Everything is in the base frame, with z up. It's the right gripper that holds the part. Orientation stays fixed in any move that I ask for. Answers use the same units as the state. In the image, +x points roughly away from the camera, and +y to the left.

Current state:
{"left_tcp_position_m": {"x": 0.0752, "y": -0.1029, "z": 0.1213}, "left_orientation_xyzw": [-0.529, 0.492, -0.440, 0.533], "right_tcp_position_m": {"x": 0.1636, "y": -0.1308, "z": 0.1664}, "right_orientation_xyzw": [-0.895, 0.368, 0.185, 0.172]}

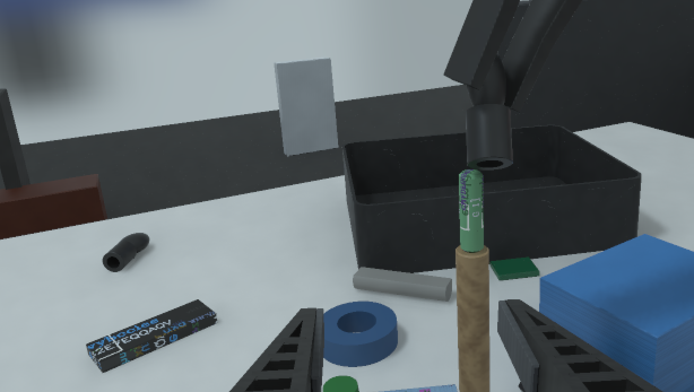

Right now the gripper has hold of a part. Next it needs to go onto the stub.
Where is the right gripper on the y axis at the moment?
-0.1308
